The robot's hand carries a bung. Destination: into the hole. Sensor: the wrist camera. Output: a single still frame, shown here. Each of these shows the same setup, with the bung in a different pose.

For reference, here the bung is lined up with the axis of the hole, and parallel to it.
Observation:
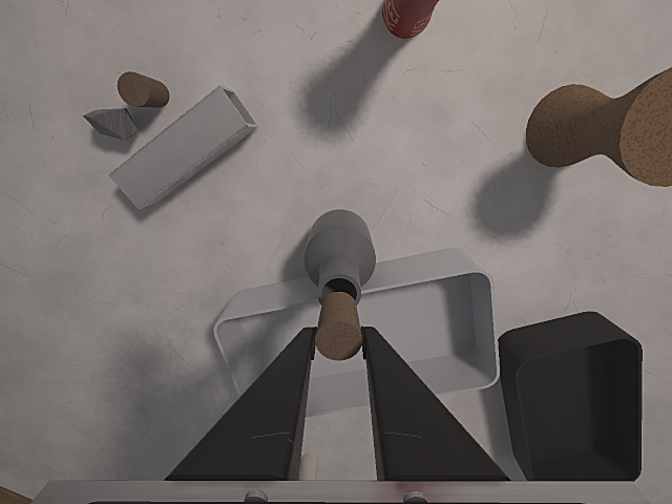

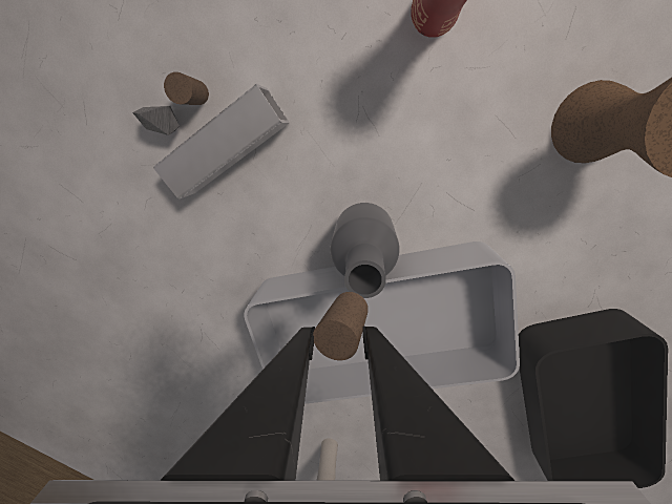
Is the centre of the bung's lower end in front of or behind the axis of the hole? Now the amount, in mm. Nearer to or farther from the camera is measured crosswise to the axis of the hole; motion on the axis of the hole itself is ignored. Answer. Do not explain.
2.3 mm behind
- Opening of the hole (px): (365, 279)
